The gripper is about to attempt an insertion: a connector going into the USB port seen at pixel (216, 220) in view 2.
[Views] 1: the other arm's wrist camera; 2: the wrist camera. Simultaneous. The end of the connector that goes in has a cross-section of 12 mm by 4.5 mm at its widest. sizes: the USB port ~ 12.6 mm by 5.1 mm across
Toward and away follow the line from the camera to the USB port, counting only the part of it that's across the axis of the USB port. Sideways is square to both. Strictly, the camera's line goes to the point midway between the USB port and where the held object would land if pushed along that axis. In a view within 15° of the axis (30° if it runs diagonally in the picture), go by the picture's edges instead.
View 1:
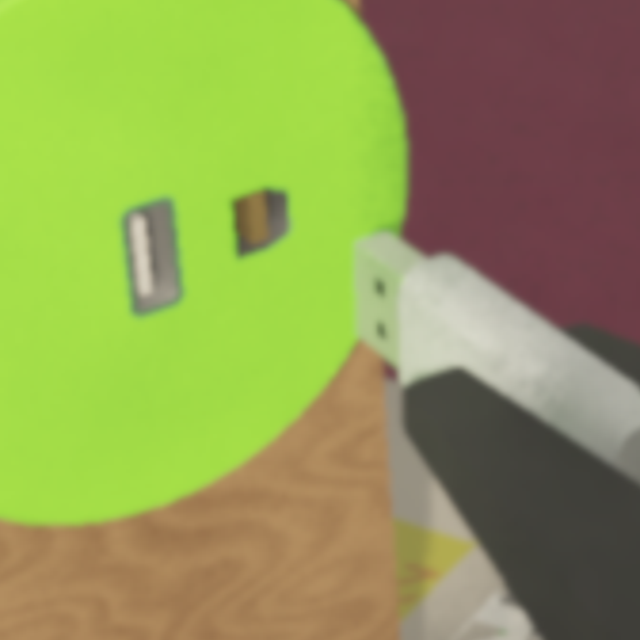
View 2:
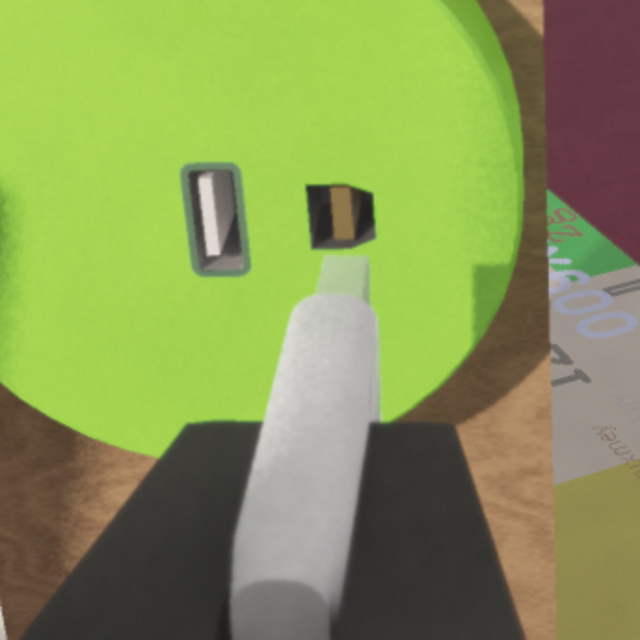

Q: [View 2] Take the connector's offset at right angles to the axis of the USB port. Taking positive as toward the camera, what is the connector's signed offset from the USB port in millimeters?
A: +5.2 mm
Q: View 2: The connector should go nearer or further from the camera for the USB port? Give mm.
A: Further, 5.2 mm.
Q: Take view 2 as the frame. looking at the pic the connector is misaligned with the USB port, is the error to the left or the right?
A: to the right
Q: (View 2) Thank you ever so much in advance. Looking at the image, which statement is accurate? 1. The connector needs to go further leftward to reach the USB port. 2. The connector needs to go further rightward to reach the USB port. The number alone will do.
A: 1
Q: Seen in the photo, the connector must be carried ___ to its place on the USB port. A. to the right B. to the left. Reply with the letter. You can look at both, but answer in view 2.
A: B
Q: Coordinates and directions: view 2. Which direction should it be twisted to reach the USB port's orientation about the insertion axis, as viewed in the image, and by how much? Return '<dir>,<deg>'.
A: counterclockwise,2
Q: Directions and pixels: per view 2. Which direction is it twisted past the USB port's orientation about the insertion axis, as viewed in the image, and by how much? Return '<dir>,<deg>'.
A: clockwise,2
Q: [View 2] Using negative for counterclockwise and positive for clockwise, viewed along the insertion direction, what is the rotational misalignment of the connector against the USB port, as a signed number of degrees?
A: +2°
